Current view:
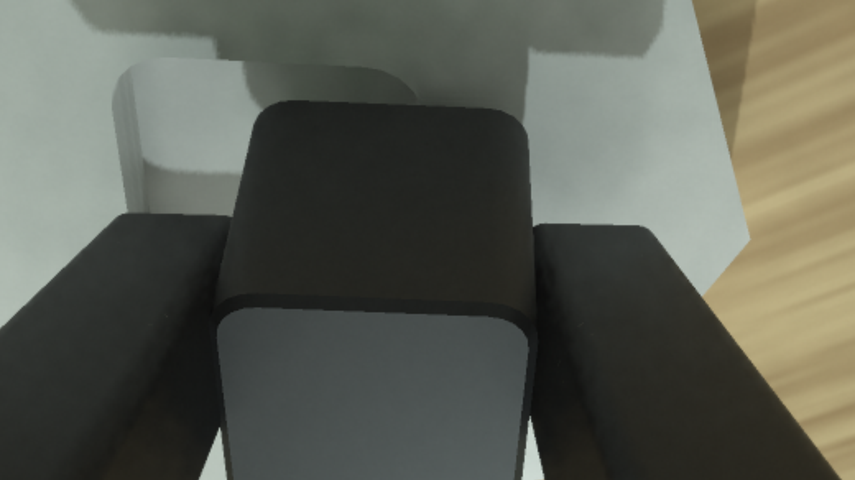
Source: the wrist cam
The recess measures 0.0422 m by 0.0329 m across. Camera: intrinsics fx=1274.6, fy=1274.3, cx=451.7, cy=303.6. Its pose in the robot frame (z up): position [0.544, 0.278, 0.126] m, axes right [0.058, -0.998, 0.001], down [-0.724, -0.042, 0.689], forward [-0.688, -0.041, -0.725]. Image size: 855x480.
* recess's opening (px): x=273, y=220
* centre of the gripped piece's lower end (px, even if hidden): x=390, y=242
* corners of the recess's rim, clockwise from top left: x=103, y=54, x=426, y=70, x=411, y=355, x=147, y=344
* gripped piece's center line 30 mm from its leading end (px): x=374, y=442
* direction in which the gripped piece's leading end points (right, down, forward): [0.02, -0.68, 0.74]
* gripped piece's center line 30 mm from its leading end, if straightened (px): x=379, y=446
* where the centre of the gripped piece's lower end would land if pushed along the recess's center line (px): x=391, y=227
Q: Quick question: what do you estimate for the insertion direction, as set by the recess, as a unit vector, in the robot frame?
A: [0.00, 0.00, -1.00]
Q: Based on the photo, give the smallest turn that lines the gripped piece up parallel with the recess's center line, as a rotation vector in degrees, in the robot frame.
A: [1, -1, 0]
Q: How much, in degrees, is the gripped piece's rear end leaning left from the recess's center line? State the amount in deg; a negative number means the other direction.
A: 1
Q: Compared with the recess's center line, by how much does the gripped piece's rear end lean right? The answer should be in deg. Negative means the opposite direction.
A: -1
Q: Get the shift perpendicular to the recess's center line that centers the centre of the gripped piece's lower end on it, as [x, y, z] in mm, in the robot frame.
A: [0.3, 13.4, 0.0]
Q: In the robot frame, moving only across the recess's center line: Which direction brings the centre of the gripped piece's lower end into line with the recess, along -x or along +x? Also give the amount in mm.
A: +x, 0.3 mm
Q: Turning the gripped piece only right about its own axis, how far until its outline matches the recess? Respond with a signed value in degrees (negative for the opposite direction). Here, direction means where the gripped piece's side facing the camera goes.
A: 1
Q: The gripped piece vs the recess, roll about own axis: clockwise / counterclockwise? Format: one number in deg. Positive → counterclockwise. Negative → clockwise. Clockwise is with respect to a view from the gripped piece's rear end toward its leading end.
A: 1
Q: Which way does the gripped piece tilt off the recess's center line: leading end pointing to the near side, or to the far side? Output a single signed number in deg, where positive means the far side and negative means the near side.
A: 1
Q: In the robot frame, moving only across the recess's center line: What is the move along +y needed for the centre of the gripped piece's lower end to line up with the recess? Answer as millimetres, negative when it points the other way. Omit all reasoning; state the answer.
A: 13.4
